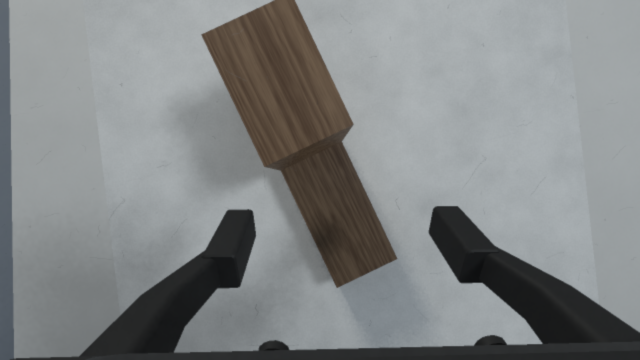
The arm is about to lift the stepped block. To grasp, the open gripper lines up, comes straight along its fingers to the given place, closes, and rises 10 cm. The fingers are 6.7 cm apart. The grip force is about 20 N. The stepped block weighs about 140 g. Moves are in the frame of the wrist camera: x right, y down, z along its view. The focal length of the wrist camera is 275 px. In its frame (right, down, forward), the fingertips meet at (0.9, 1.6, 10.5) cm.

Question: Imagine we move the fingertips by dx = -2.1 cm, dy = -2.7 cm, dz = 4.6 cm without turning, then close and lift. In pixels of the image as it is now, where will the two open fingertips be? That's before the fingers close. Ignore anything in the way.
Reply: (236, 161) and (357, 159)

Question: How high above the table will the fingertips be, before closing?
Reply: 3.1 cm

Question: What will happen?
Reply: It slips out as the fingers close.

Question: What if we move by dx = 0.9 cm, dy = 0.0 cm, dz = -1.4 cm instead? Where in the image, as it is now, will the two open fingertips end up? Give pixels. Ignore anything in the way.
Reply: (272, 230) and (473, 226)

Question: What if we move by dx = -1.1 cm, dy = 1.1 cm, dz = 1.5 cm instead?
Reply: (238, 244) and (392, 241)

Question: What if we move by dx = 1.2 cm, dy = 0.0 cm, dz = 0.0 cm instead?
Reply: (287, 223) and (462, 220)

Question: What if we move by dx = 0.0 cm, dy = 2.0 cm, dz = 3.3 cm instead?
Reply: (270, 251) and (403, 249)

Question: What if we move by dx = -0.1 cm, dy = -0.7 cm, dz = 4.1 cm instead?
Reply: (271, 198) and (397, 196)

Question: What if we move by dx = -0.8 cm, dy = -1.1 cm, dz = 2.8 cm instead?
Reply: (251, 191) and (390, 189)

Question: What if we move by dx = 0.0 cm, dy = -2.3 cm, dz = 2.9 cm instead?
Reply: (269, 167) and (406, 165)
